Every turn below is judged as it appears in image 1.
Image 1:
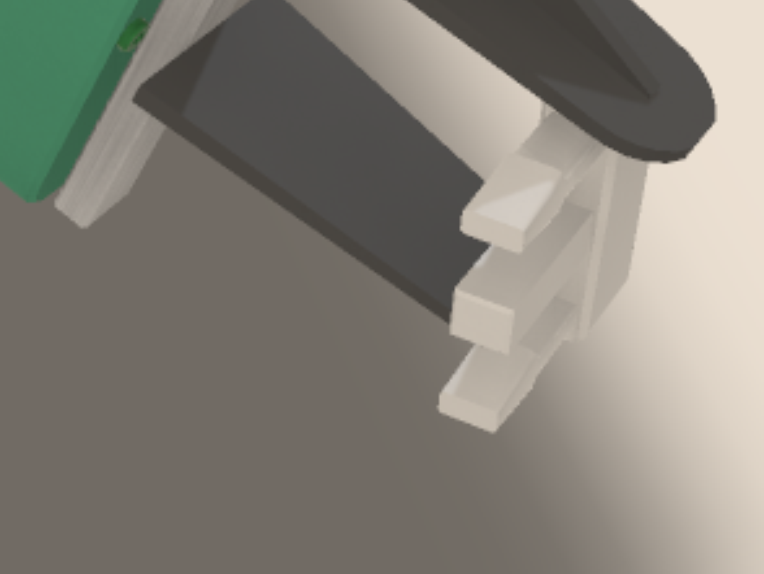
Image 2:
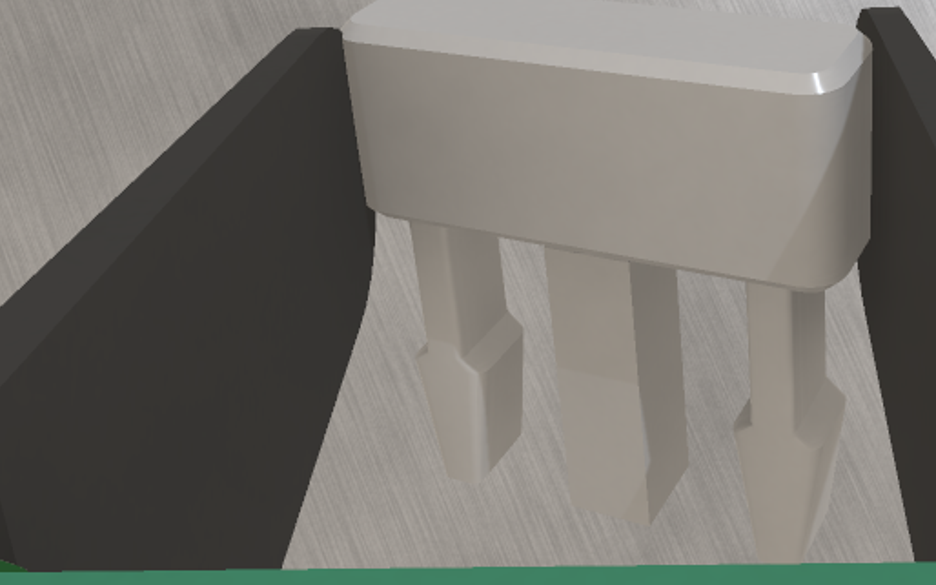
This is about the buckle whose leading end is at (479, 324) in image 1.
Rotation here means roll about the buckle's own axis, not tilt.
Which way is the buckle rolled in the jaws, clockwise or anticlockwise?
Anticlockwise
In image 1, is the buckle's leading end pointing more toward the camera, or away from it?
Toward
